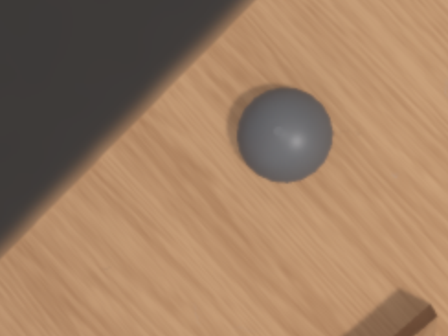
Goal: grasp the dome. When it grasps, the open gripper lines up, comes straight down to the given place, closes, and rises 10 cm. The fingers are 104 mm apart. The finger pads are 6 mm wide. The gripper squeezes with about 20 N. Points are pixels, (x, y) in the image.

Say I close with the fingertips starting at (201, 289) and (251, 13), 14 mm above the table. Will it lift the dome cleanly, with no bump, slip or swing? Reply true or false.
false
